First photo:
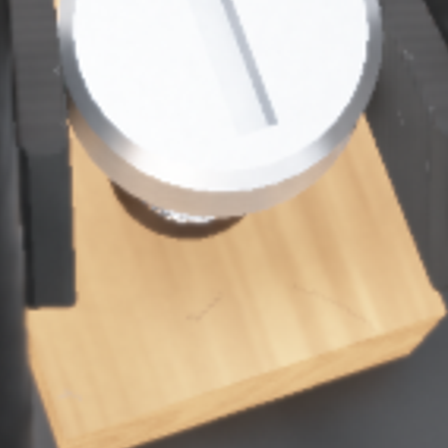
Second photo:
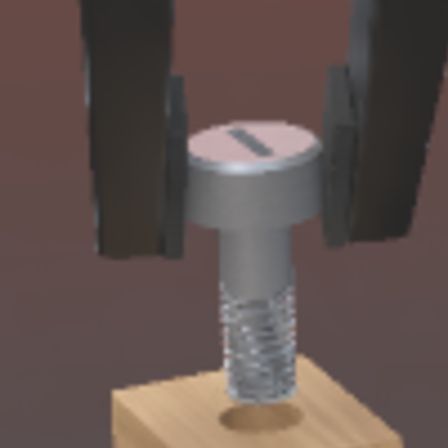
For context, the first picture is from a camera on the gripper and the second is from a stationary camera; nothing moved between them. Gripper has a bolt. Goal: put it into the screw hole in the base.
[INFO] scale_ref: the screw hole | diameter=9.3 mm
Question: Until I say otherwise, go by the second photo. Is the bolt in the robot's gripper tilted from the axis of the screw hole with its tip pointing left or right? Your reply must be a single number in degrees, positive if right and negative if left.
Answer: 0
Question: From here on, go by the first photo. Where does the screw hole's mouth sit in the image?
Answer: (187, 160)
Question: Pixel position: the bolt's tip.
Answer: (191, 156)
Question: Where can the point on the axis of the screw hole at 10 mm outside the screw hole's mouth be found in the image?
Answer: (195, 121)
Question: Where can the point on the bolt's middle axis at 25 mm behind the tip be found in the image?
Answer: (216, 46)
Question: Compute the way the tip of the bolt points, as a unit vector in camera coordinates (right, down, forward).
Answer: [0.03, 0.31, 0.95]
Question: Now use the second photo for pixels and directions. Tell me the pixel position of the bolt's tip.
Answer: (261, 392)
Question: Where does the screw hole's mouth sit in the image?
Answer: (261, 417)
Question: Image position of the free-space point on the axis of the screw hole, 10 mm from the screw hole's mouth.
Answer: (257, 330)
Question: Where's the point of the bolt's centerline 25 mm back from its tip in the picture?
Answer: (251, 173)
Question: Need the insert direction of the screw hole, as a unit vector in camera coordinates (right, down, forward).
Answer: [0.02, 0.97, 0.26]
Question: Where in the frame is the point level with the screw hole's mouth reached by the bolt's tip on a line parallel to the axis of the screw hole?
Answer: (262, 418)
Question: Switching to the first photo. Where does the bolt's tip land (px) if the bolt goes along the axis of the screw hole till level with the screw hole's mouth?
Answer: (189, 167)
